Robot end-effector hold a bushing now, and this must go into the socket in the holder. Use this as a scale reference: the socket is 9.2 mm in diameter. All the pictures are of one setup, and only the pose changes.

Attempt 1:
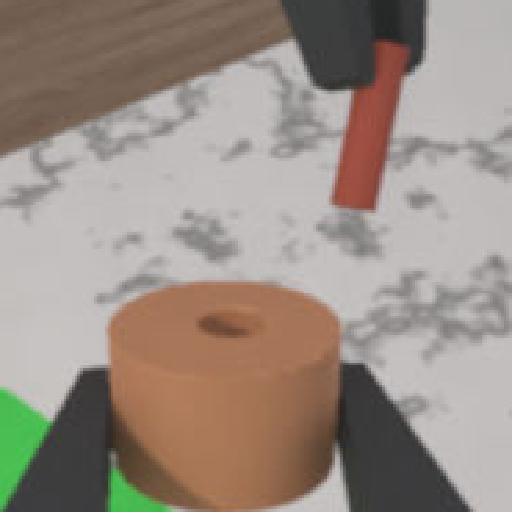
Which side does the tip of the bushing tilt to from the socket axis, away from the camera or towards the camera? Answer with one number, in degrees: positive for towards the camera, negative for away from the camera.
+21.5
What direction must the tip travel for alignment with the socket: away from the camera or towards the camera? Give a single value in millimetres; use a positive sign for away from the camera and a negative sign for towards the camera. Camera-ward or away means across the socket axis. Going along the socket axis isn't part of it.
-21.2
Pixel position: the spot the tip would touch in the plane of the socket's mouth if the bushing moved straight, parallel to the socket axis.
[349, 265]

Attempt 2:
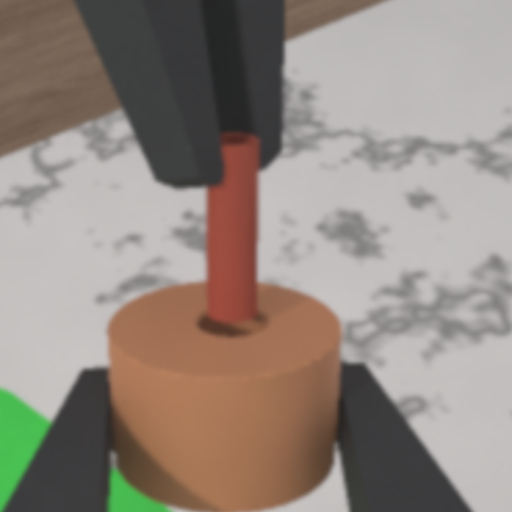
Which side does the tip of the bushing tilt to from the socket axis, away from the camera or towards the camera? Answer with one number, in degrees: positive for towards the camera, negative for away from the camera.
0.0
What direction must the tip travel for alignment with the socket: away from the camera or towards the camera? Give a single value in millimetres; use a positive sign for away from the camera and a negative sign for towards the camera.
0.0
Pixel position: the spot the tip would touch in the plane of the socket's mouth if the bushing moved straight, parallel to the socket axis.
[232, 321]

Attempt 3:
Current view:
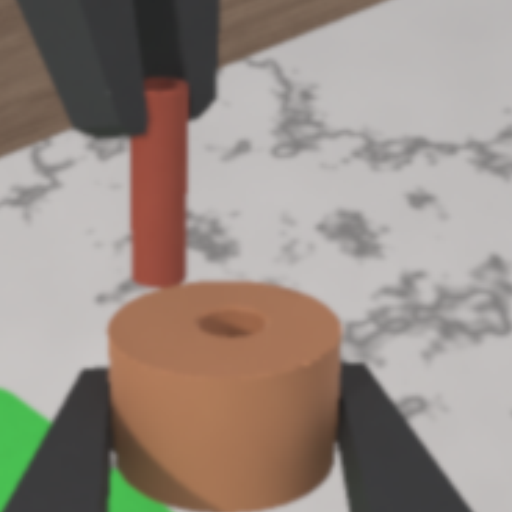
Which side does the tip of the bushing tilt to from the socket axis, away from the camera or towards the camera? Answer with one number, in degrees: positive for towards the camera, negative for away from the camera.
-2.1
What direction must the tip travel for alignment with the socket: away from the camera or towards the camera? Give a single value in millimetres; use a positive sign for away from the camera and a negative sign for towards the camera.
+9.6
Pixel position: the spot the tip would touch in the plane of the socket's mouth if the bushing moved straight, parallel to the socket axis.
[161, 353]

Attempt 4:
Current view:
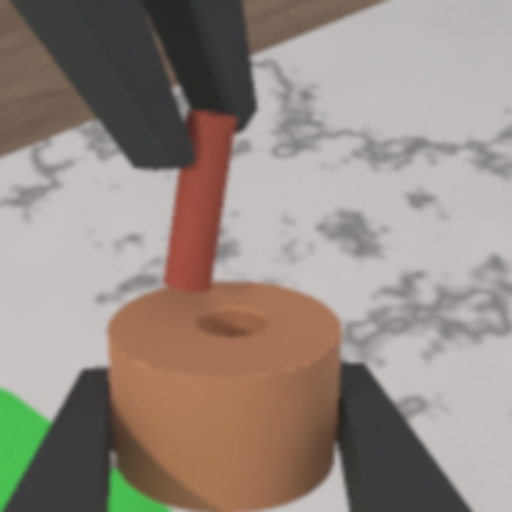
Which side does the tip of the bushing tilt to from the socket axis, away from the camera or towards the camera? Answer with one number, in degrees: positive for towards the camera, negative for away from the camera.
+8.8
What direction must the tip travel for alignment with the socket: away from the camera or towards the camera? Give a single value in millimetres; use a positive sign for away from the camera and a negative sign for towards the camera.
-6.0
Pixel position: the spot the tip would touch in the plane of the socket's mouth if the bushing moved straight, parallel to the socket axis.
[187, 303]

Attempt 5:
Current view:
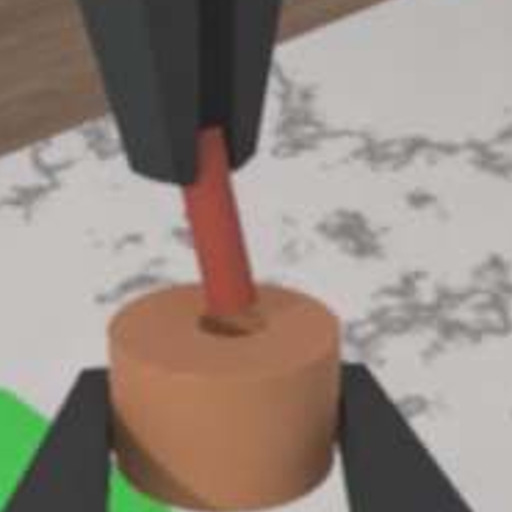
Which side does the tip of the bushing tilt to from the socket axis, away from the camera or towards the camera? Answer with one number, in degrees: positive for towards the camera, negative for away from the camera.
+12.4
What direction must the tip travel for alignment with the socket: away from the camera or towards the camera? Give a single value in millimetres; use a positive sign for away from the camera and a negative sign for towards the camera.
-0.1
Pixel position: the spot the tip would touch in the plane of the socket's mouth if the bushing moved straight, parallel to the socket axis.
[233, 320]

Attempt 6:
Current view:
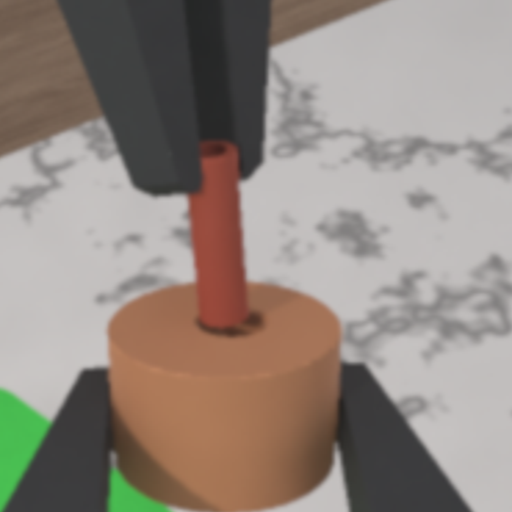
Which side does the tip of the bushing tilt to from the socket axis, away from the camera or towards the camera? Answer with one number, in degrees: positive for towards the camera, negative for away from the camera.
-5.7
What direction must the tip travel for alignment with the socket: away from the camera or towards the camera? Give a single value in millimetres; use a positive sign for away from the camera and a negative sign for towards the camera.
-0.9
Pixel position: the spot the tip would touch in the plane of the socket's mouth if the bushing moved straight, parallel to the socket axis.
[224, 318]

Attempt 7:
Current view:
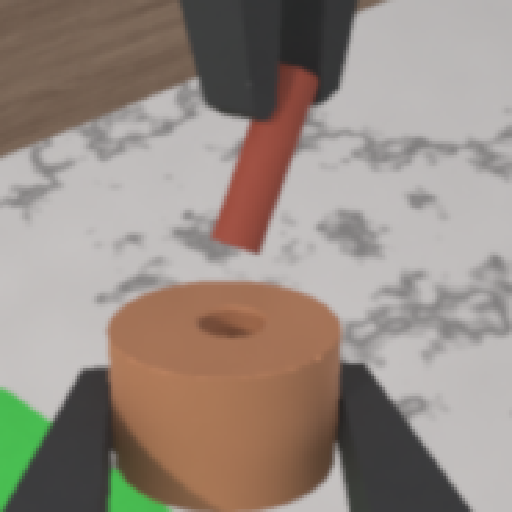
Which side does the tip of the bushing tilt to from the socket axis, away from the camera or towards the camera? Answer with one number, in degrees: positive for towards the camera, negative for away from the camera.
+22.4
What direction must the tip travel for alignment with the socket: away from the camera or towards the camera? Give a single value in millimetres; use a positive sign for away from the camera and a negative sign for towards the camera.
+0.3
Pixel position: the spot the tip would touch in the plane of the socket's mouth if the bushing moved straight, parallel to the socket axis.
[234, 322]

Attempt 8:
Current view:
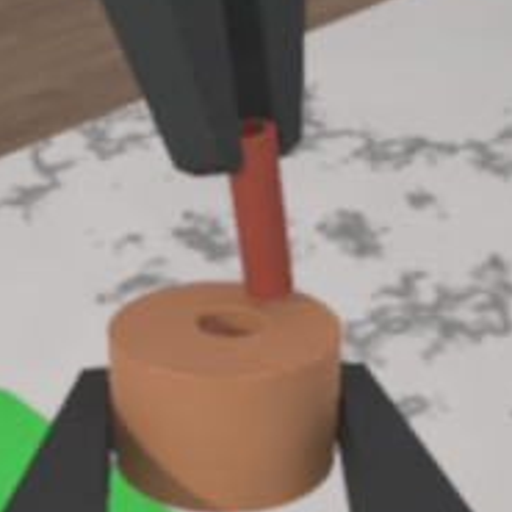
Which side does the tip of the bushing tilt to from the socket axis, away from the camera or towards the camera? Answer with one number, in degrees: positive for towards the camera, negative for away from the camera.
-9.0
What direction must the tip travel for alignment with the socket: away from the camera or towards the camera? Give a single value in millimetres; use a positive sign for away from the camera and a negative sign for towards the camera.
-5.7
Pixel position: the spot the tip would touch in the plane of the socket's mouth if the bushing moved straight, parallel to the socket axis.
[269, 304]
